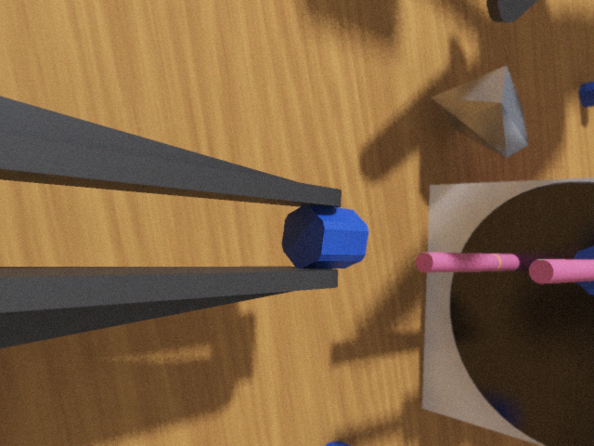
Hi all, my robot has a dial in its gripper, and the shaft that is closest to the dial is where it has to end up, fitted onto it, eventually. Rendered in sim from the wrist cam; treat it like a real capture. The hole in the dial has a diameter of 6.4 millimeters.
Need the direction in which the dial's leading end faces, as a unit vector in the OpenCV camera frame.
[0.74, 0.06, 0.67]

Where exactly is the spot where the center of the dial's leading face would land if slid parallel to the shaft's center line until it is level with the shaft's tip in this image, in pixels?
[422, 242]

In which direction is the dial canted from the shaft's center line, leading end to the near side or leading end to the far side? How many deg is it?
0°

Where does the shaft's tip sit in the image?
[424, 262]

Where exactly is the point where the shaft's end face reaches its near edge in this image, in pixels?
[433, 262]

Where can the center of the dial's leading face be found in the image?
[347, 238]

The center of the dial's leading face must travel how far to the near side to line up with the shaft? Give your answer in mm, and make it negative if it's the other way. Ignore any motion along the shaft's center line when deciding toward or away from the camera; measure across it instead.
0.6

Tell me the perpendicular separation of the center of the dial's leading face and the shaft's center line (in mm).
6.1
